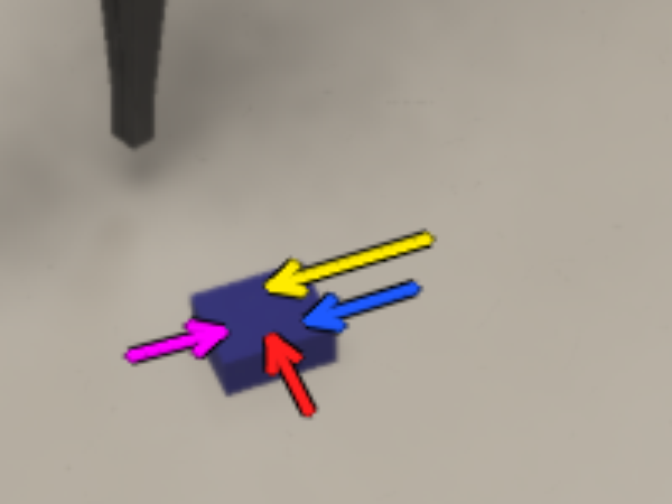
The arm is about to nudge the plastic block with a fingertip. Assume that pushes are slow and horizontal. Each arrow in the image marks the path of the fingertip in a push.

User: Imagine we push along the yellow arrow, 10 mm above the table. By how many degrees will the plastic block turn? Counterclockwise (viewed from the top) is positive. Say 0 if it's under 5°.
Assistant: 25
